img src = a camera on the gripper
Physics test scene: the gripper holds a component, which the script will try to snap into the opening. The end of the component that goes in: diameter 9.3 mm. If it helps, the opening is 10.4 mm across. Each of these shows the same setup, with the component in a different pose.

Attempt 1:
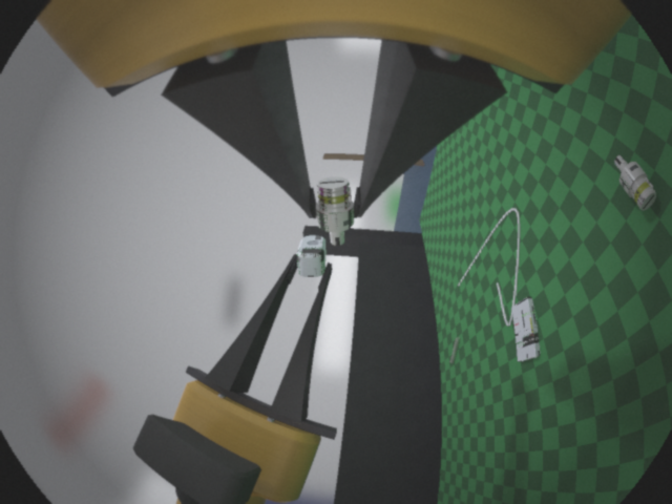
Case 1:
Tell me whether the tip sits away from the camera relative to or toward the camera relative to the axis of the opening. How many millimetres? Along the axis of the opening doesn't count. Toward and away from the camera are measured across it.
toward, 28 mm

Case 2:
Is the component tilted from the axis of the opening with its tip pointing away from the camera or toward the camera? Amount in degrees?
away, 13 degrees
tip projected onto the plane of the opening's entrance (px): x=337, y=257
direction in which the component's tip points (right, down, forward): [0.07, 0.77, 0.63]

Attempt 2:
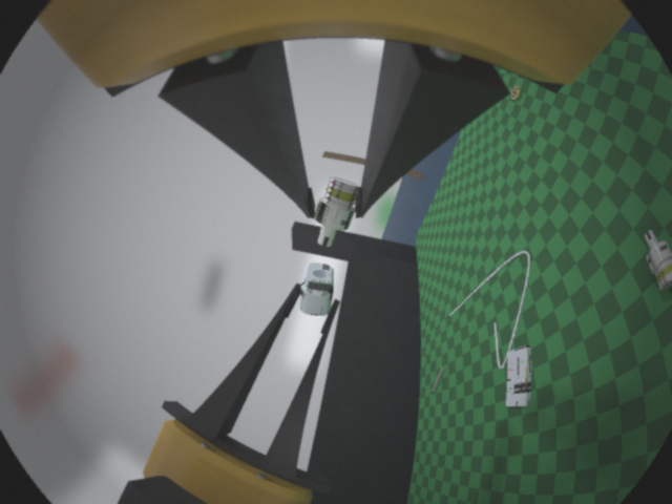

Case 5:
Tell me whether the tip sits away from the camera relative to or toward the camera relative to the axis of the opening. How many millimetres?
away, 4 mm

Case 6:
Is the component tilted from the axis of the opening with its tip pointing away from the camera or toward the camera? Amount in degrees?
0 degrees
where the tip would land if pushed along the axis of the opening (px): x=320, y=270
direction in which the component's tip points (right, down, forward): [-0.31, 0.85, 0.42]

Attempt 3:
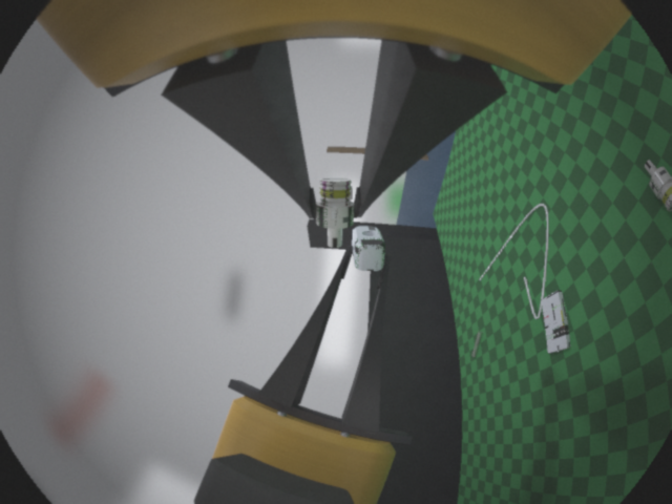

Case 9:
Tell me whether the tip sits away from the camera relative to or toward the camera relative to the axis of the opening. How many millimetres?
toward, 21 mm

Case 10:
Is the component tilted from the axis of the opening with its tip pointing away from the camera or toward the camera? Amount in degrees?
toward, 1 degree
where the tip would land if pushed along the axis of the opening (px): x=334, y=245
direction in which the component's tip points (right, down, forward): [-0.01, 0.90, 0.44]
